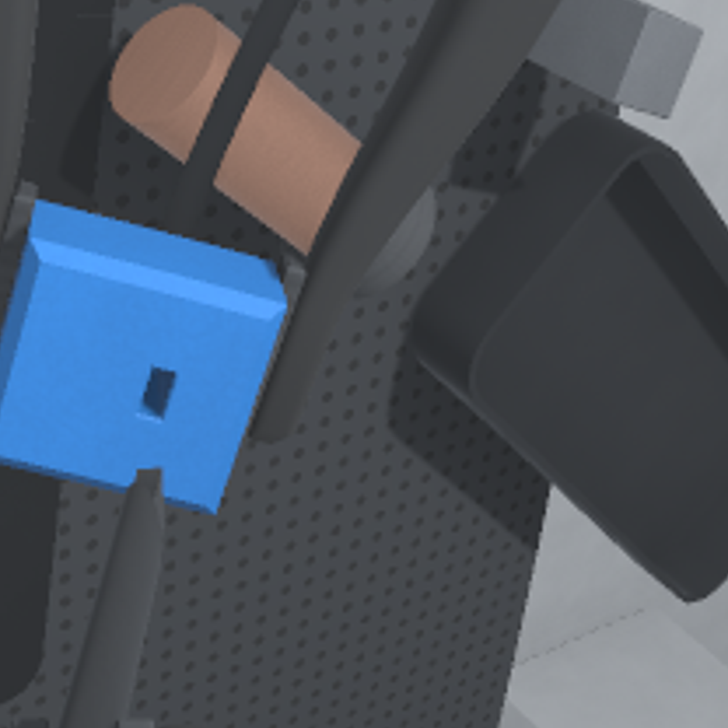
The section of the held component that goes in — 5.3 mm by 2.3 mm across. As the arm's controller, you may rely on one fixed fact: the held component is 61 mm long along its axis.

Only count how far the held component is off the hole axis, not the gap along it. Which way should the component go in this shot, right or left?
It should go right.
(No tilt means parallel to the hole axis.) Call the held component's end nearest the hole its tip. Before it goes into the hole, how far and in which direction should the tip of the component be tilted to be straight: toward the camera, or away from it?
10° toward the camera
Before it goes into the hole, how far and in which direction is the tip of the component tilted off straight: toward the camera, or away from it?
10° away from the camera
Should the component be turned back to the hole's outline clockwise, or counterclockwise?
clockwise
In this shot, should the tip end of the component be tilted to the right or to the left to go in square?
It should be tilted to the left.
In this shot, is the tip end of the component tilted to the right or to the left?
It's tilted to the right.
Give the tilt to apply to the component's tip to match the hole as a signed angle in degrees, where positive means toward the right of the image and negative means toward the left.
-6°
